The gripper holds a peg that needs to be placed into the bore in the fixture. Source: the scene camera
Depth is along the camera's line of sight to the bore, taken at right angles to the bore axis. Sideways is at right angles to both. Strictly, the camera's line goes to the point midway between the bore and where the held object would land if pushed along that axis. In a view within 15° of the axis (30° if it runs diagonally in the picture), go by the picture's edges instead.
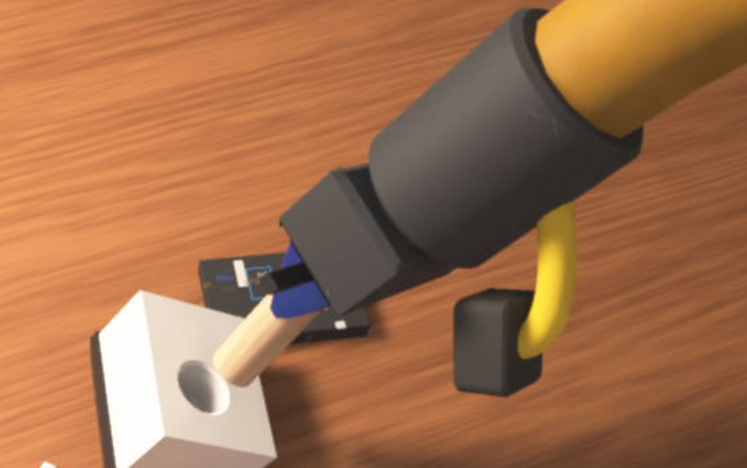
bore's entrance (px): [203, 386]
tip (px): [232, 368]
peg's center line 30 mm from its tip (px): [267, 331]
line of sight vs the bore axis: 49°
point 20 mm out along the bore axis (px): [226, 366]
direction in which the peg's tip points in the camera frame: [-0.51, 0.59, 0.62]
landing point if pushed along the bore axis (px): [219, 380]
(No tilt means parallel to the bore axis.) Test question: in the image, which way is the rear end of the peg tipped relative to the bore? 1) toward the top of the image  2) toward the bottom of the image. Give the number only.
1
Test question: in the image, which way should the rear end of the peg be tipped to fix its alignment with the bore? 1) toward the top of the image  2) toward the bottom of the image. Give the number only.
2
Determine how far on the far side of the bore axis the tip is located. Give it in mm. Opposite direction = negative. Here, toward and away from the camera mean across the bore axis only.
+12.6
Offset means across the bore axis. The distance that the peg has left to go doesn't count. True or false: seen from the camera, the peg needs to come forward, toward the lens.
True
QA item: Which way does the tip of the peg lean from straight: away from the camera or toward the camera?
The tip leans 5° toward the camera.
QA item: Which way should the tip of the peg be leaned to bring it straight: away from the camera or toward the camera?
The tip should be leaned 5° away from the camera.
